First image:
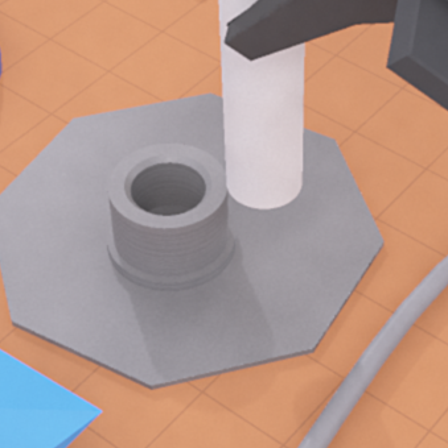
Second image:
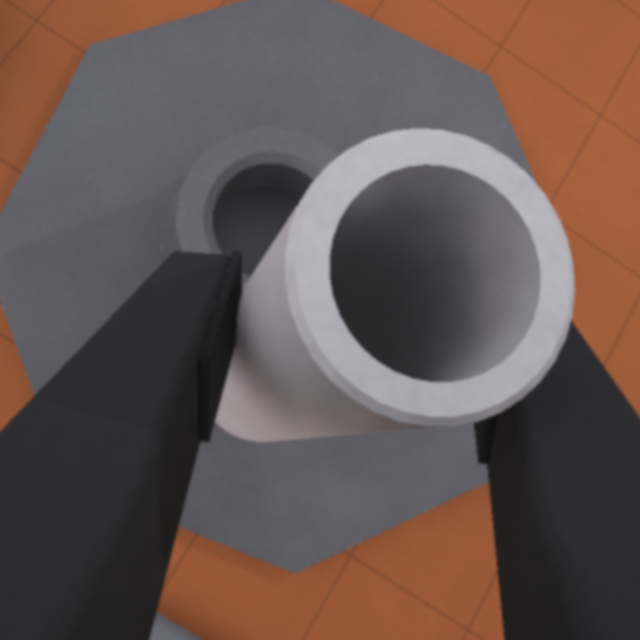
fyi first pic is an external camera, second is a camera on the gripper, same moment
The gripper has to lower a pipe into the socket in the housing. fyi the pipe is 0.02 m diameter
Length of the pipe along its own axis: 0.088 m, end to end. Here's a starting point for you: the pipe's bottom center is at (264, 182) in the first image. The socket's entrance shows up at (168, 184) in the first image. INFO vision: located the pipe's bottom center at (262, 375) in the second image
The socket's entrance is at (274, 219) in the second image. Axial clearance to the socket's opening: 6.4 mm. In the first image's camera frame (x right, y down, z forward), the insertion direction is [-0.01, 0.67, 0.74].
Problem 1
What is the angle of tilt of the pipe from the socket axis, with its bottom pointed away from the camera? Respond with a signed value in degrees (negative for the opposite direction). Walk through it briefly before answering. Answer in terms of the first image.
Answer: Bottom at (264, 182)
30 mm back along its center line: (263, 95)
If it were straight, that would be at (265, 96)
The difference has a component of 1.2 px away from the camera
At about 2.68 px/mm, that's 1.2 / 2.68 = 0.4 mm
Its top leans asin(0.4 / 30) = 1° that way, so its bottom points towards the camera
So: -1
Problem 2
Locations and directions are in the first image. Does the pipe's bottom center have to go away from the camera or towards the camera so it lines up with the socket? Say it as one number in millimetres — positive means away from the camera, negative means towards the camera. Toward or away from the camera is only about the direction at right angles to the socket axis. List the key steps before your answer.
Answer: The first image: bottom at (264, 182), socket at (168, 184)
The second image: bottom at (262, 375), socket at (274, 219)
Let g be the gap along the axis, d the offset away from the first image's camera, and s the offset to the right in the first image
s ≈ 25.7 mm
In the first image it looks -0.8 mm out along the axis: 0.71 g + 0.71 d - 0.04 s = -0.8
In the second image it looks 10.8 mm across the axis (right is positive): 0.79 d + 0.61 s = 10.8
Solving: g = 6.5 mm, d = -6.2 mm
So: 6.2
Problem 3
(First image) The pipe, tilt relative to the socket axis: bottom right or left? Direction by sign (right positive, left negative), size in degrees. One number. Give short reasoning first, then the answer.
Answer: Bottom at (264, 182)
30 mm back along its center line: (263, 95)
If it were straight, that would be at (265, 96)
The difference has a component of 2.3 px left
At about 4.04 px/mm, that's 2.3 / 4.04 = 0.6 mm
Its top leans asin(0.6 / 30) = 1° that way, so its bottom points right
So: 1
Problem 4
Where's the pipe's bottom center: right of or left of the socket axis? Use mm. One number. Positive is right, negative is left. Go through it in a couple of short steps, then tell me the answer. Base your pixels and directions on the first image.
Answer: Bottom at (264, 182), socket at (168, 184)
Gap along the axis ≈ 6.4 mm
Pushed straight in, it lands at (264, 198)
Its miss has a component of 95.7 px right
Scale that way ≈ 3.72 px/mm
Offset = 95.7 / 3.72 = 25.7 mm
So: 25.7
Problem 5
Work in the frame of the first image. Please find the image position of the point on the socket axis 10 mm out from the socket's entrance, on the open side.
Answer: (166, 157)
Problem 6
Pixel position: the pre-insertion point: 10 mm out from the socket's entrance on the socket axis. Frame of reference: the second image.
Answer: (282, 205)
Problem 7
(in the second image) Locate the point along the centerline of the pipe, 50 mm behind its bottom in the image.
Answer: (325, 338)
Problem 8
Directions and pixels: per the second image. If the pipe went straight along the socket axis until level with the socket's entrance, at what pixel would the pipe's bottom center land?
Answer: (258, 378)
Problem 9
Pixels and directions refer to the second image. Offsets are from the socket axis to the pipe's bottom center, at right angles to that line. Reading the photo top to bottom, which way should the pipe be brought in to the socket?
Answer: Toward the top
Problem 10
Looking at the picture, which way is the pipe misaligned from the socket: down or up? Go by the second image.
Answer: Down
